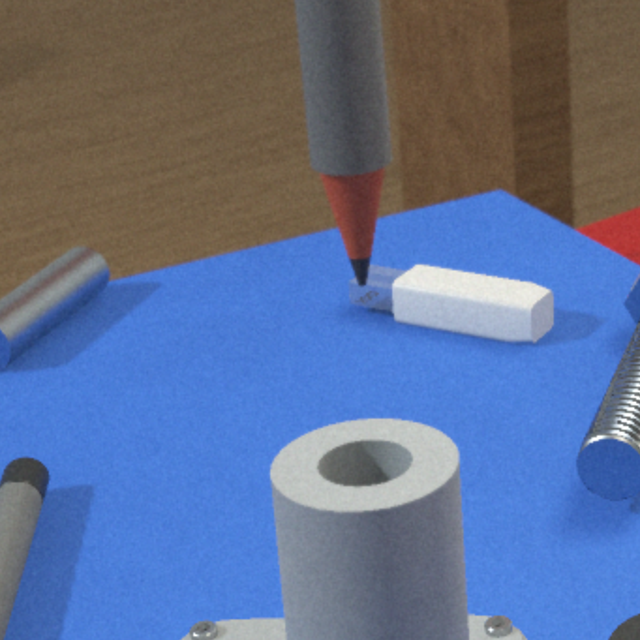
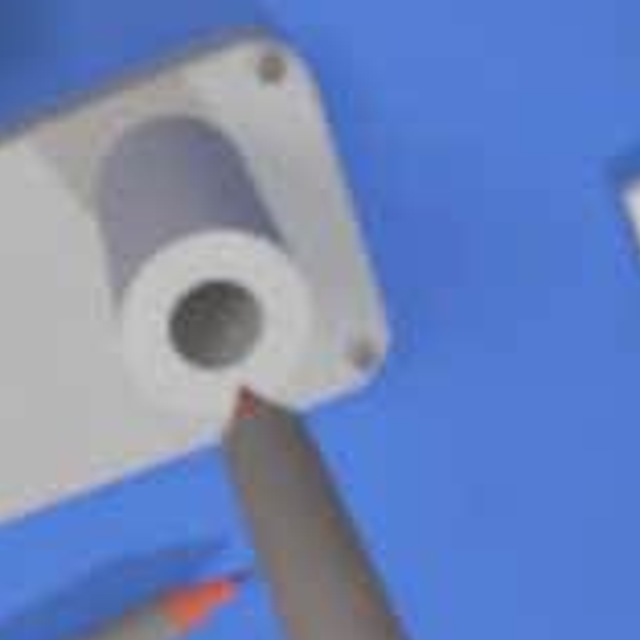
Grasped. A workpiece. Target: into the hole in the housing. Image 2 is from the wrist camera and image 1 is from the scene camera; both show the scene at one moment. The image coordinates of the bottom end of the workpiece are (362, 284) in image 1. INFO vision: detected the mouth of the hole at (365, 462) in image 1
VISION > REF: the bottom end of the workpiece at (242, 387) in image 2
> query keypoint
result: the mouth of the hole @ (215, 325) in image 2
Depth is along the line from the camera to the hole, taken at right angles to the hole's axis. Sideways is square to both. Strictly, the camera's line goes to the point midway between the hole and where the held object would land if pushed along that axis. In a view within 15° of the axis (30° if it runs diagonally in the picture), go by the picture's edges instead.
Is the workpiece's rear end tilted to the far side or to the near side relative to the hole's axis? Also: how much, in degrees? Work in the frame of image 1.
near side, 1.3°
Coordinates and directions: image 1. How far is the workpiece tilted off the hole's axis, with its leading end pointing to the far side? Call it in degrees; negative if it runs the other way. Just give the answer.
1.3
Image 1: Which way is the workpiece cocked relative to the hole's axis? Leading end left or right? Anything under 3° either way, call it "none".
none
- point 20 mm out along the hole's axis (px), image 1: (354, 325)
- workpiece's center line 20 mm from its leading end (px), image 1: (349, 136)
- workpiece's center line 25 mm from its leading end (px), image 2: (278, 477)
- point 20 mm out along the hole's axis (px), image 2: (234, 382)
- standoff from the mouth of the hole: 25.9 mm
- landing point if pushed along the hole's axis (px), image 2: (216, 313)
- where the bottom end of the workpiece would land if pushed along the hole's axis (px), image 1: (375, 464)
